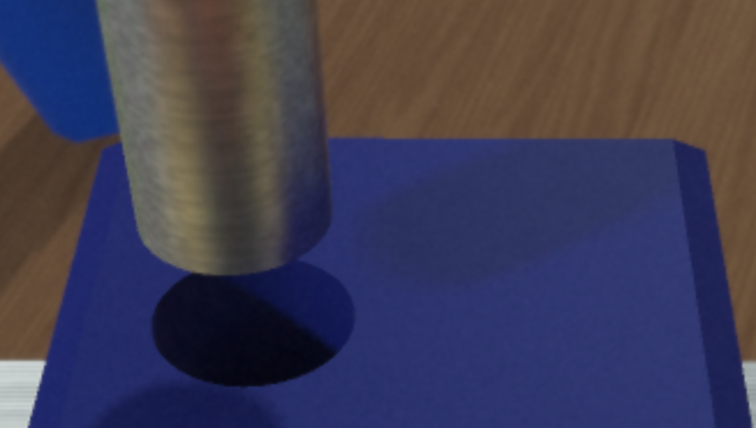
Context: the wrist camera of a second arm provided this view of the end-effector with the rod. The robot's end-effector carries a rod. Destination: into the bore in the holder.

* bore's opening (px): (253, 318)
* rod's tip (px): (235, 214)
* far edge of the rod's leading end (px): (228, 158)
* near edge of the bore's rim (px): (262, 385)
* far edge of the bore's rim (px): (245, 256)
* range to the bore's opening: 6.5 cm
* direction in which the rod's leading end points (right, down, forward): [0.00, 0.68, 0.73]
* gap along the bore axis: 0.005 m
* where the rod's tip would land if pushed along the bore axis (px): (248, 318)
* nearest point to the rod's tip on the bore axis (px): (240, 214)
